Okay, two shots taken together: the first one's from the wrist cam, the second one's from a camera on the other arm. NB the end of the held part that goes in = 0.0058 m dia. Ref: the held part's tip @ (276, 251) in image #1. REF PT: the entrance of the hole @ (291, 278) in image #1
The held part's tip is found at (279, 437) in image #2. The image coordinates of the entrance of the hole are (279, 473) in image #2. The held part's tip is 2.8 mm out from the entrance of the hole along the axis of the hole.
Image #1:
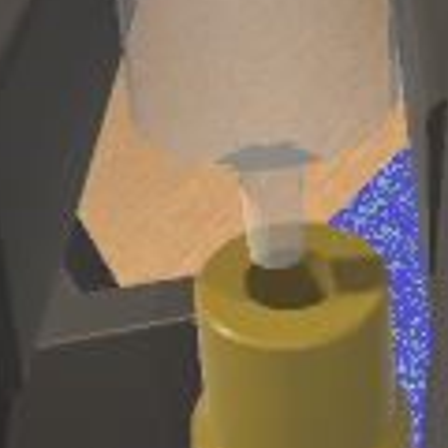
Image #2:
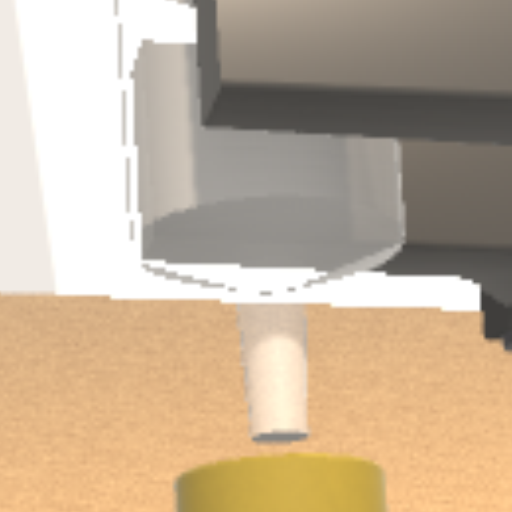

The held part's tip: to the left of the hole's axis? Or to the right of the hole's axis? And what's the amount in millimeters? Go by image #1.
1.1 mm left
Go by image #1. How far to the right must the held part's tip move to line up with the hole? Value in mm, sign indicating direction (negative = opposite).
+1.1
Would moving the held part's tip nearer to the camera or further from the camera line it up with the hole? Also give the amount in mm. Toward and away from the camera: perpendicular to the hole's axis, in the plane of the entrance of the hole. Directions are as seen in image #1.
0.2 mm nearer
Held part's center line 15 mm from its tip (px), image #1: (265, 101)
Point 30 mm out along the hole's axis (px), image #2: (256, 113)
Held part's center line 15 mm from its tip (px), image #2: (268, 255)
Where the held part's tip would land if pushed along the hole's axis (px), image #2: (281, 471)
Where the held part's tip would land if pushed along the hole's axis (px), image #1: (278, 278)
